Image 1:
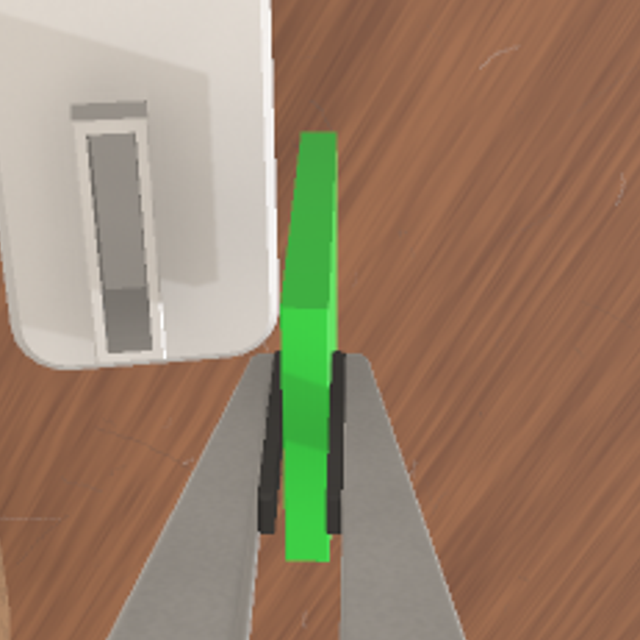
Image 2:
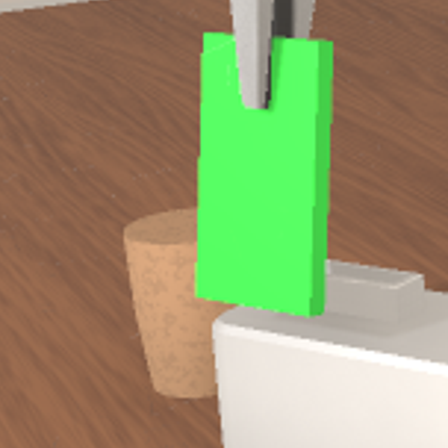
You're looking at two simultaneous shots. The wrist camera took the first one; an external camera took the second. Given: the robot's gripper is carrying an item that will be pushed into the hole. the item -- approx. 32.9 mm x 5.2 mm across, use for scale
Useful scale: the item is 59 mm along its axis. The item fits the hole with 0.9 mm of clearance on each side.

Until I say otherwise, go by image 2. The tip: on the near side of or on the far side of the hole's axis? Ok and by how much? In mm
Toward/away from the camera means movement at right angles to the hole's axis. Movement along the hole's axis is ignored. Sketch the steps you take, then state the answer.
Image 2: tip at [259, 305], hole at [342, 270]
Image 1: tip at [319, 237], hole at [121, 247]
Let g be the gap along the axis, d the offset away from image 2's camera, and s the offset to the right in image 2
s ≈ -19.5 mm
In image 2 it looks -6.2 mm out along the axis: 0.95 g + 0.3 d + 0.01 s = -6.2
In image 1 it looks 29.6 mm across the axis (right is positive): -0.75 d - 0.66 s = 29.6
Solving: g = 0.7 mm, d = -22.3 mm
So: 22.3 mm to the near side
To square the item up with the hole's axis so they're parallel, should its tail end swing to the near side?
Yes
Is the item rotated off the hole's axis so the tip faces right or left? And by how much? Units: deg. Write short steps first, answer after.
Tip at [259, 305]
30 mm back along its center line: [263, 170]
If it were straight, that would be at [246, 174]
The difference has a component of 16.1 px right
At about 4.58 px/mm, that's 16.1 / 4.58 = 3.5 mm
Its tail end leans asin(3.5 / 30) = 7° that way, so its tip points left
So: 7 degrees left
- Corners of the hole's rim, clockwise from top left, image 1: [86, 135], [135, 132], [152, 350], [107, 353]
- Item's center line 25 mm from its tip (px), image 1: [315, 309]
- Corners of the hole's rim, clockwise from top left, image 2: [275, 265], [293, 257], [411, 275], [393, 283]
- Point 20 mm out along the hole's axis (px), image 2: [335, 187]
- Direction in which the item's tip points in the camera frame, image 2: [-0.03, 1.00, 0.07]
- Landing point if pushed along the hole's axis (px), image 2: [259, 308]
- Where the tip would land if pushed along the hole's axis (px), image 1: [319, 236]
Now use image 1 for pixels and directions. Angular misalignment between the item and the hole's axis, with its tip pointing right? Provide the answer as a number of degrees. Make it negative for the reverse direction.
10
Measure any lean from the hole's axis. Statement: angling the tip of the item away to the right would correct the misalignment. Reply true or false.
false
